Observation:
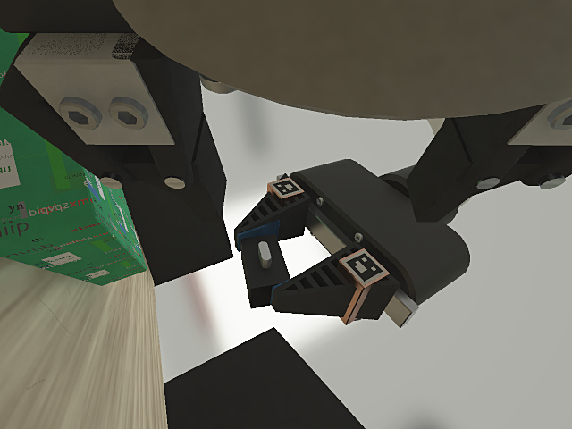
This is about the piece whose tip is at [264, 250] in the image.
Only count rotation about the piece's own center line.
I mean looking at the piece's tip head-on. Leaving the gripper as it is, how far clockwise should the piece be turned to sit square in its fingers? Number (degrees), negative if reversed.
-17
